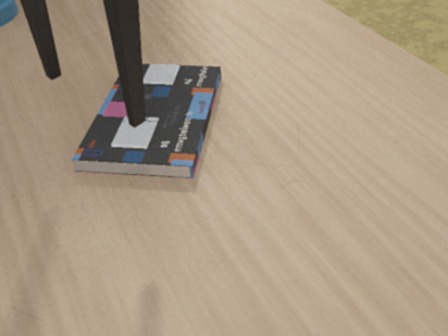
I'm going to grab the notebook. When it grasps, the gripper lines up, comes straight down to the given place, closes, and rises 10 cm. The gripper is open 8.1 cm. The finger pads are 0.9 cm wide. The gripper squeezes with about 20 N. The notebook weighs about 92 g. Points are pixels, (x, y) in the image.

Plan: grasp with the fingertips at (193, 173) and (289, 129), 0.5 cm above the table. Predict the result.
A finger hits the notebook on the way in.
